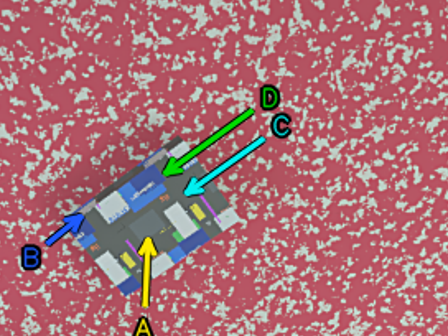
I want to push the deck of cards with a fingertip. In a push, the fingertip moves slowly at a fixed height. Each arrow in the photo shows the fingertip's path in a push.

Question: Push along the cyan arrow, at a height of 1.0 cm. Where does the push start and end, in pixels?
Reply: From [262, 139] to [187, 192]

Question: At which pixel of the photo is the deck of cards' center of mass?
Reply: [151, 218]

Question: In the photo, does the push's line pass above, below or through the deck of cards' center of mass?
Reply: Through it

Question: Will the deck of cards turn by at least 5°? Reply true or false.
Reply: false
